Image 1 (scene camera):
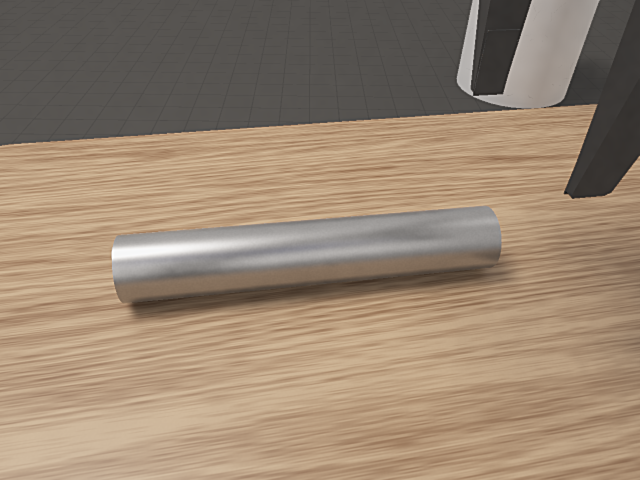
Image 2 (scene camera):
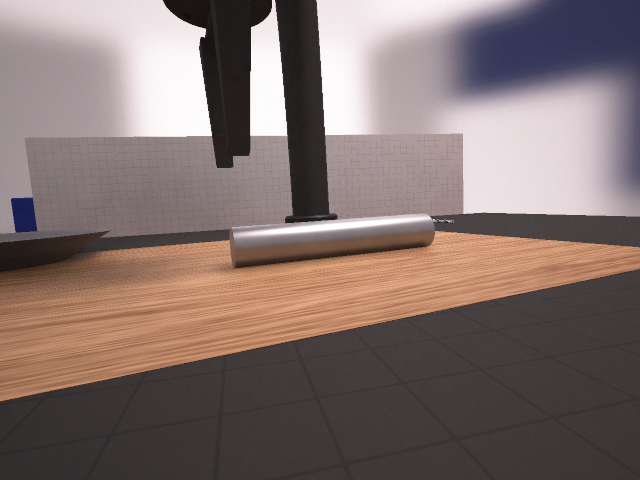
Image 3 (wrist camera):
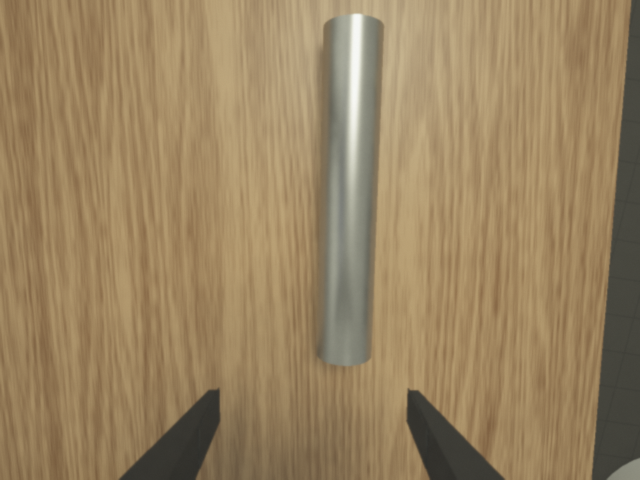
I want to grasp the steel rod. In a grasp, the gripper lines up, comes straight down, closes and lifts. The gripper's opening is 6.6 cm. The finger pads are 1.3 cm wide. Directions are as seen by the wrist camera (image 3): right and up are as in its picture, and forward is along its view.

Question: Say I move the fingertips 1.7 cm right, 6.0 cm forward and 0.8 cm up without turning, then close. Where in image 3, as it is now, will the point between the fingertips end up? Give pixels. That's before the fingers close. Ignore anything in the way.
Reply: (349, 340)

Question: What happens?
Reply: It swings in the fingers, since they grip too far from its center of mass.

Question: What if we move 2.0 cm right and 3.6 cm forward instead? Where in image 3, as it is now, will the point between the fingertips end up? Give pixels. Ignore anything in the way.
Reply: (360, 370)

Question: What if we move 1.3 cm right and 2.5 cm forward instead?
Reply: (347, 379)

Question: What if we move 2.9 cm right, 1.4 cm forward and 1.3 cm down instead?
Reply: (389, 423)

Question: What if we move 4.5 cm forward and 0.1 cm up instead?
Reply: (315, 363)

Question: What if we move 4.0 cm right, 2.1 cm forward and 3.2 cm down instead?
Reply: (413, 461)

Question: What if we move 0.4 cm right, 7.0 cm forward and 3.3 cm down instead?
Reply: (323, 411)
